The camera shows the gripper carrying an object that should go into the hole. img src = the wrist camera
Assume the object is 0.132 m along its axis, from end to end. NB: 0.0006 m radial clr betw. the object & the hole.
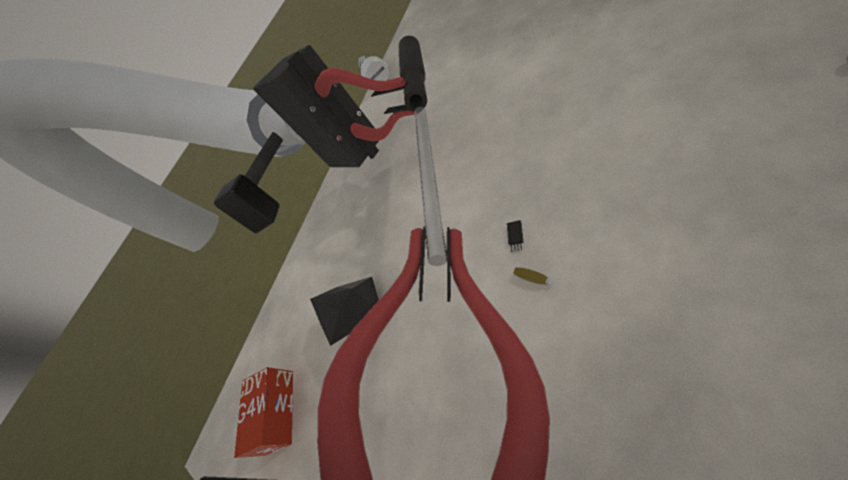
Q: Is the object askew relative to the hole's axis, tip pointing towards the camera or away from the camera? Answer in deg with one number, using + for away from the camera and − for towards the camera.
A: -1

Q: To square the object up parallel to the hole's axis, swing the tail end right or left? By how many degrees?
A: Right, 1°

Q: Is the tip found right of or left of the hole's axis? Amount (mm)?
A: Right, 2.1 mm

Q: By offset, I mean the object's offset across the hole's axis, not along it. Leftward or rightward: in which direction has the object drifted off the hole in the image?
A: Rightward

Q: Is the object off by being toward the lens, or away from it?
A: Away from the lens, 8.4 mm.

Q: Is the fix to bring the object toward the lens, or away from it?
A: Toward the lens, 8.4 mm.
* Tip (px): [420, 112]
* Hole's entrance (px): [415, 101]
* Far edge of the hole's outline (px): [416, 108]
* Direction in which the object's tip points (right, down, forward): [-0.07, -0.73, 0.68]
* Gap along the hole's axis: 0.3 mm
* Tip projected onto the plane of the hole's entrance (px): [420, 112]
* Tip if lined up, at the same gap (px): [415, 101]
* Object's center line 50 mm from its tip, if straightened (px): [425, 151]
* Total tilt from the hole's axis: 1°
